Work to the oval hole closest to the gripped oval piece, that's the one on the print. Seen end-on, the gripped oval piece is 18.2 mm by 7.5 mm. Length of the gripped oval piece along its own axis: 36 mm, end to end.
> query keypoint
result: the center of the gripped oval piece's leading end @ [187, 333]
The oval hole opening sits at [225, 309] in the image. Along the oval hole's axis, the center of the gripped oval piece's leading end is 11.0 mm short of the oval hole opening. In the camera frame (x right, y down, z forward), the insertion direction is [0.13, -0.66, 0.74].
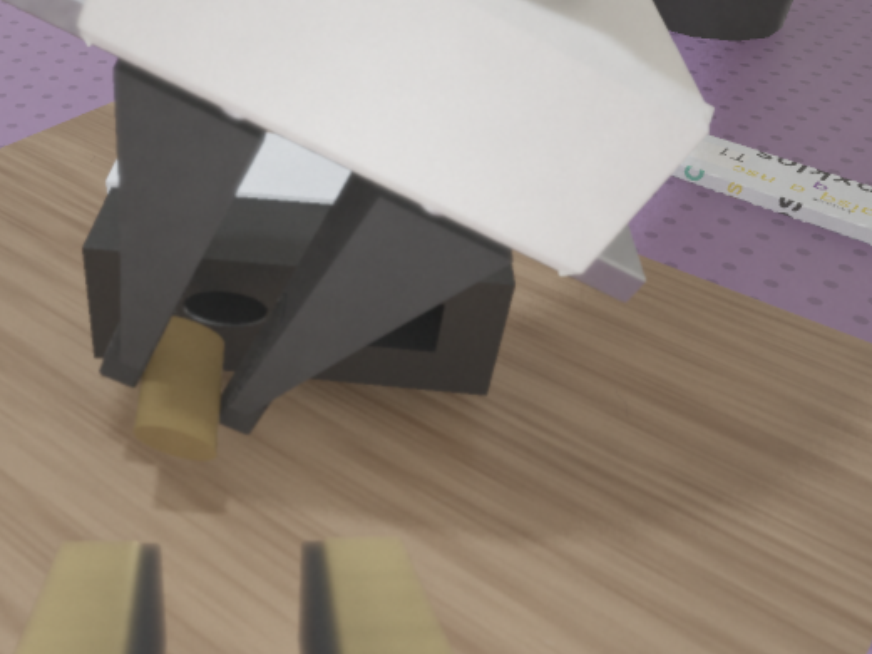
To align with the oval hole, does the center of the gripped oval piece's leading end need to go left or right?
right
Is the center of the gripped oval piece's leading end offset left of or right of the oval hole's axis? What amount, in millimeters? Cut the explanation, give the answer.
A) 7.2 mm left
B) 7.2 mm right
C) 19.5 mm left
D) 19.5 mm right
A
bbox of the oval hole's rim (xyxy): [185, 292, 266, 325]
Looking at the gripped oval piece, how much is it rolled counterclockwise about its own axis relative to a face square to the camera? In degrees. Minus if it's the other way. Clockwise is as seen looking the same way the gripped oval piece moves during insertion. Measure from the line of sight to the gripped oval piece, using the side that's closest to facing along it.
-17
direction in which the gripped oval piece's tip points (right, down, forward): [0.03, -0.70, 0.71]
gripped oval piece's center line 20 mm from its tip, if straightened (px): [172, 387]
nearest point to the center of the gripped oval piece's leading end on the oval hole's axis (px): [218, 336]
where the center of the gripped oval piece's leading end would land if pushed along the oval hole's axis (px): [195, 306]
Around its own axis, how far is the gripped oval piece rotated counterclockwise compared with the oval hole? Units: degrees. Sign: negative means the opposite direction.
-23
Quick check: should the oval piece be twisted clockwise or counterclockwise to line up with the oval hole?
counterclockwise
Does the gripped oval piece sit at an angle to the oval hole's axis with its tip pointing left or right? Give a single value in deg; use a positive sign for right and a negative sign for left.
-6
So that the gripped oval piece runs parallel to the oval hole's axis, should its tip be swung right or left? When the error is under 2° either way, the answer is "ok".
right
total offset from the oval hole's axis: 7.3 mm
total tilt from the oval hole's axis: 6°
